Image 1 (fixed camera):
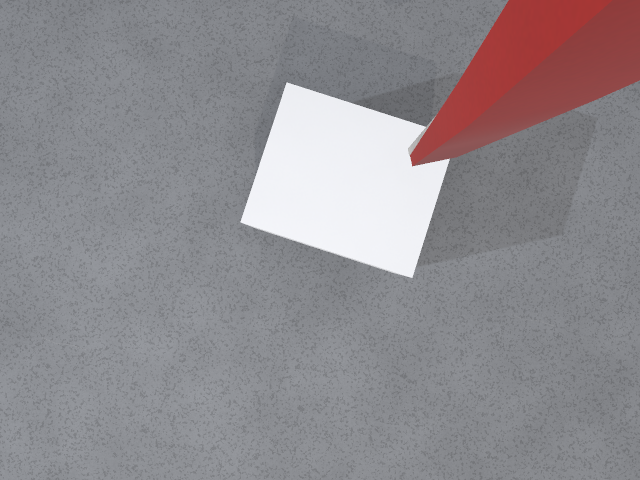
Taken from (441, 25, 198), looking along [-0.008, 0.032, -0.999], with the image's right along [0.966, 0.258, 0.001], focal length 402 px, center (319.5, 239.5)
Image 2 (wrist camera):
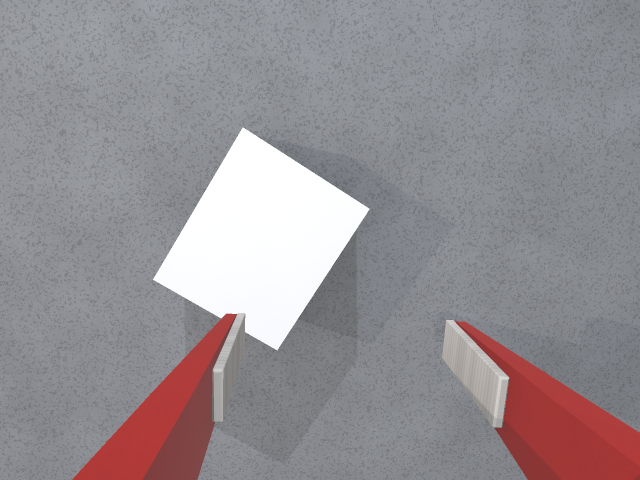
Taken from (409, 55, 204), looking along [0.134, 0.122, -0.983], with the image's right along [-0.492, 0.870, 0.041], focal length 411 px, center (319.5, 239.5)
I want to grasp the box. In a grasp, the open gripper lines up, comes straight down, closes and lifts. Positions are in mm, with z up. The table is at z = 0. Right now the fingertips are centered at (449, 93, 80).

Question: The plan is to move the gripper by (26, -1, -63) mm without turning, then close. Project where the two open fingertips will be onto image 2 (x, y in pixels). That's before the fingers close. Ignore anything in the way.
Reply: (235, 324) and (368, 328)

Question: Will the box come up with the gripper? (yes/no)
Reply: no

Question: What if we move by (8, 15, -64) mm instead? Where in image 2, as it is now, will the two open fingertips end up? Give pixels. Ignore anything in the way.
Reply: (283, 307) and (415, 312)

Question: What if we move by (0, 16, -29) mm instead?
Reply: (291, 320) and (451, 326)

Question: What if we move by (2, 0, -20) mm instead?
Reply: (250, 315) and (422, 320)

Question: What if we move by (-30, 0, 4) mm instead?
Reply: (291, 252) and (500, 261)

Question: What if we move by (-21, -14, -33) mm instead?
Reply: (250, 238) and (414, 244)

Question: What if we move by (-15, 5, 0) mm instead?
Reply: (281, 301) and (480, 308)
